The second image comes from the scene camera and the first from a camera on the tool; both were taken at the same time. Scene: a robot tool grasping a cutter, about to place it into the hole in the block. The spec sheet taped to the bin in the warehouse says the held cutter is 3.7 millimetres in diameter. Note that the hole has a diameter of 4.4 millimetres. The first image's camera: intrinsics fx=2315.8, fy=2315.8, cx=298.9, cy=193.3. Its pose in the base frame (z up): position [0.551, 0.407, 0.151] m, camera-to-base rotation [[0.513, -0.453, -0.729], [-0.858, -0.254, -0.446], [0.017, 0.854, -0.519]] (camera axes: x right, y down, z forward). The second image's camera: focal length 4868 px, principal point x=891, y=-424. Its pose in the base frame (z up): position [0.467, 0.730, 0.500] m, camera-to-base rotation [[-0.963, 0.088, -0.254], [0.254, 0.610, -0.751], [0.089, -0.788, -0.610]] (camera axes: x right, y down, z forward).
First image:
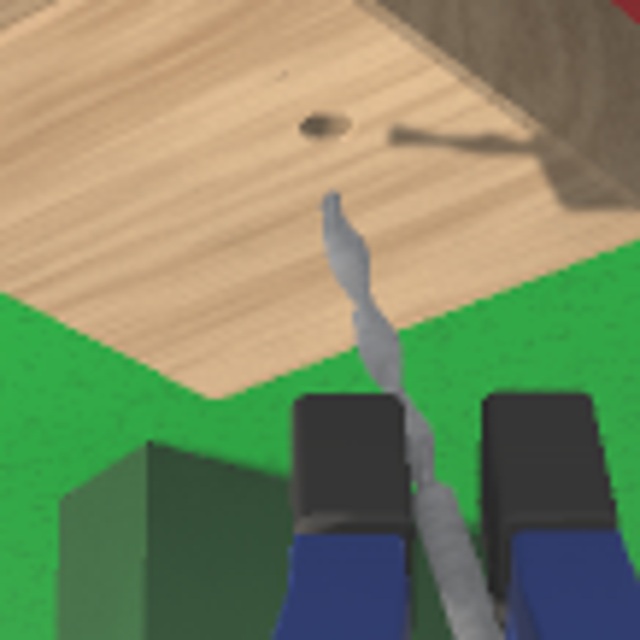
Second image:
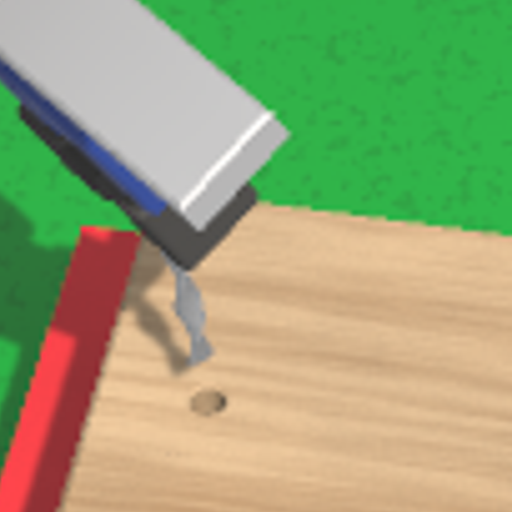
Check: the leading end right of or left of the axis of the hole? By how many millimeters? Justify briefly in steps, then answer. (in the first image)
Leading end at x=330, y=202, hole at x=328, y=129
Gap along the axis ≈ 8.3 mm
Pushed straight in, it lands at x=327, y=123
Its miss has a component of 0.2 px left
Scale that way ≈ 11.2 px/mm
Offset = 0.2 / 11.2 = 0.0 mm
Final answer: 0.0 mm

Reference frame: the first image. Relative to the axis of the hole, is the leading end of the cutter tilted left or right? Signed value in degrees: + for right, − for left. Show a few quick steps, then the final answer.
Leading end at x=330, y=202
30 mm back along its center line: x=433, y=502
If it were straight, that would be at x=338, y=521
The difference has a component of 94.5 px right
At about 12.44 px/mm, that's 94.5 / 12.44 = 7.6 mm
Its tail end leans asin(7.6 / 30) = 15° that way, so its leading end points left
Final answer: -15

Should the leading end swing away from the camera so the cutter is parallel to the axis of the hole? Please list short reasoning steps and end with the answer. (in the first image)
If it were straight, the cutter would be seen about 59° from end-on
It's seen about 58° from end-on
Its tail end leans 59 - 58 = 1° towards the camera, so its leading end points away from the camera
Final answer: No
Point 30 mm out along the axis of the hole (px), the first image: x=336, y=433
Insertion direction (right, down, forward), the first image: [-0.02, -0.85, 0.52]
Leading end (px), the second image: x=201, y=358
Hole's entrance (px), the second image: x=207, y=399
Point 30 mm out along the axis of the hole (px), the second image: x=208, y=230
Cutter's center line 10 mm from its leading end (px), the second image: x=185, y=294
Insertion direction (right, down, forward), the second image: [-0.09, 0.79, 0.61]
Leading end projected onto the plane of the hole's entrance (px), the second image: x=201, y=404
